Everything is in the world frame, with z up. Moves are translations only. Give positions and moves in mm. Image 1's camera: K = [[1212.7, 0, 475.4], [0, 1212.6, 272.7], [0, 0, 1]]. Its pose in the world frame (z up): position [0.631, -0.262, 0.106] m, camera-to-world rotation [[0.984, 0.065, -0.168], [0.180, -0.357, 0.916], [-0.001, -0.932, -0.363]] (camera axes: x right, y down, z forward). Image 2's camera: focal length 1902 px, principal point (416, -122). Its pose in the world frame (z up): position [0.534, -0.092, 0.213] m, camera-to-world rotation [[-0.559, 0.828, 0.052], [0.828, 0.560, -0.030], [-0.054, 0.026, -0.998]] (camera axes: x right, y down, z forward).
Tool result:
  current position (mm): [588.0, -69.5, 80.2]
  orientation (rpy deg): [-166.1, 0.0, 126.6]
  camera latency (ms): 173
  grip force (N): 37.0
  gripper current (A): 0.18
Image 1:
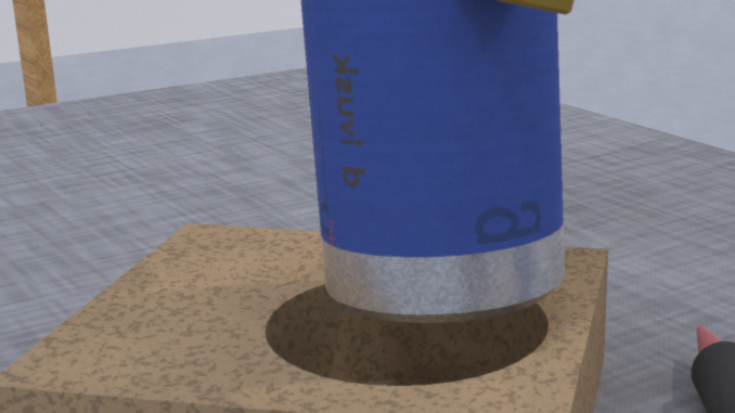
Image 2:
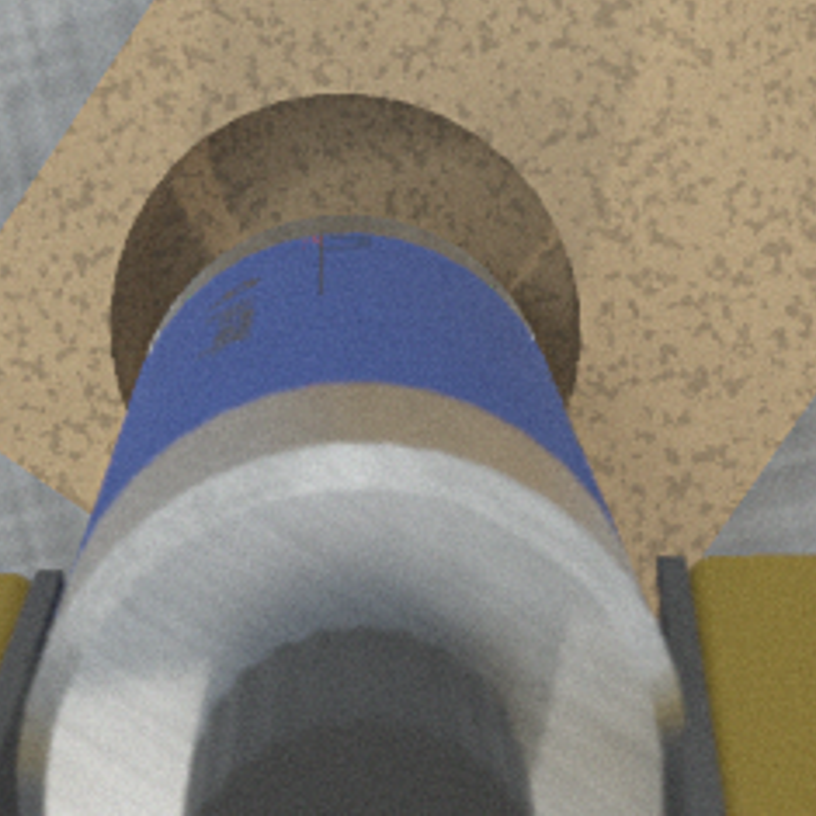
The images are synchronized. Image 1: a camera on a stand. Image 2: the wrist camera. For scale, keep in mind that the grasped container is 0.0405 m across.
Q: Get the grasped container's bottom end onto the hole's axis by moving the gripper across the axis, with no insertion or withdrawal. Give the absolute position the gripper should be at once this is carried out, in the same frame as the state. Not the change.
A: [582.2, -73.9, 80.2]
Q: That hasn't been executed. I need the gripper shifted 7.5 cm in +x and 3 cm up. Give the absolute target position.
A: [663.0, -69.5, 110.2]
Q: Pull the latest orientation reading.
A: [-166.1, 0.0, 126.6]
